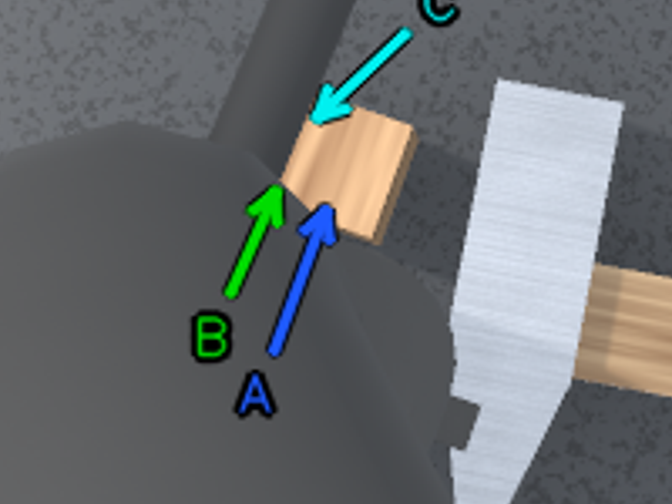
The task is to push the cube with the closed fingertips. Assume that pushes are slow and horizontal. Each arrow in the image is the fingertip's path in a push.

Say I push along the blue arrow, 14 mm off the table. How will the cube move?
It slides along with almost no turn.
